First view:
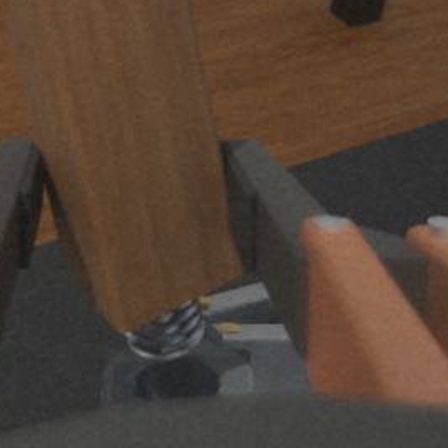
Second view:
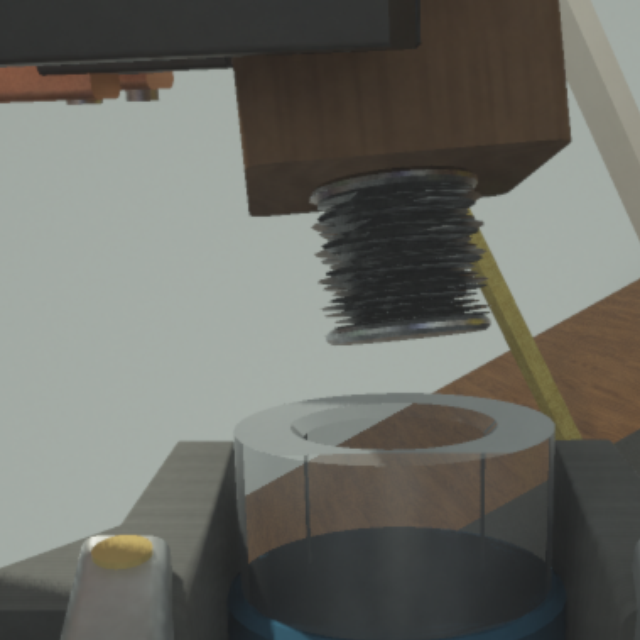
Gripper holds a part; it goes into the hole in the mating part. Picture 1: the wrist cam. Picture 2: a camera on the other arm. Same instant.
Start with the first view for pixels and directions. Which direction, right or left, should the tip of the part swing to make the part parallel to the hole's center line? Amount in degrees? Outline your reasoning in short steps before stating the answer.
Tip at (166, 335)
50 mm back along its center line: (112, 97)
If it were straight, that would be at (149, 82)
The difference has a component of 36.3 px left
At about 5.28 px/mm, that's 36.3 / 5.28 = 6.9 mm
Its rear end leans asin(6.9 / 50) = 8° that way, so its tip points right
Answer: Left, 8 degrees
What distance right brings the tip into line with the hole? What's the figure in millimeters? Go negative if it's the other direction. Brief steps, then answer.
Tip at (166, 335), hole at (176, 377)
Gap along the axis ≈ 8.0 mm
Pushed straight in, it lands at (169, 374)
Its miss has a component of 7.3 px left
Scale that way ≈ 5.11 px/mm
Offset = 7.3 / 5.11 = 1.4 mm
Answer: +1.4
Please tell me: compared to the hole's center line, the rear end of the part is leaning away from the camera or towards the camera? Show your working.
If it were straight, the part would be seen about 62° from end-on
It's seen about 54° from end-on
Its rear end leans 62 - 54 = 8° towards the camera, so its tip points away from the camera
Answer: Towards
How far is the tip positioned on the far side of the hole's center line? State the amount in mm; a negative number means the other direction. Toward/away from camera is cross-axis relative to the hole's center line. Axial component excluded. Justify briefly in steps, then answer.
The first view: tip at (166, 335), hole at (176, 377)
The second view: tip at (408, 337), hole at (393, 424)
Let g be the gap along the axis, d the offset away from the first view's camera, and s the offset to the right in the first view
s ≈ -1.4 mm
In the first view it looks 7.5 mm out along the axis: 0.86 g + 0.51 d = 7.5
In the second view it looks 1.5 mm across the axis (right is positive): 0.94 d - 0.34 s = 1.5
Solving: g = 8.1 mm, d = 1.1 mm
Answer: +1.1
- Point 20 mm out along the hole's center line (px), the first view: (169, 277)
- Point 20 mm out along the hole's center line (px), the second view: (390, 205)
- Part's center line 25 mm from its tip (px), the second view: (381, 62)
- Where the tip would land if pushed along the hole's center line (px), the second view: (409, 421)
